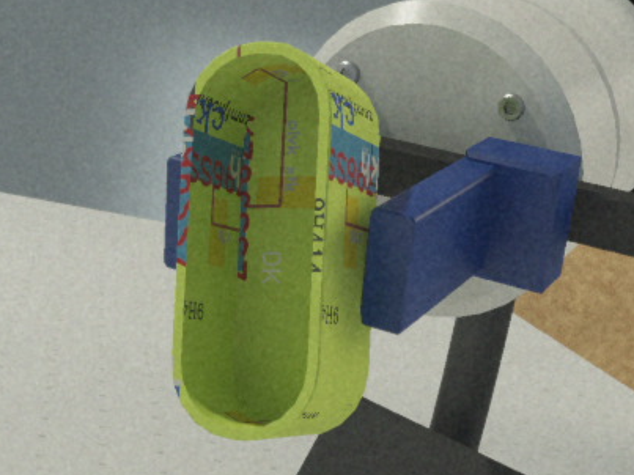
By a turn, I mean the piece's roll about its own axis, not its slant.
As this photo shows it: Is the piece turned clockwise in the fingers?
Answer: no
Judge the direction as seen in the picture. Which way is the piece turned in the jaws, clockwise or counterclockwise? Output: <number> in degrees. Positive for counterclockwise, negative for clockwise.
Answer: 13
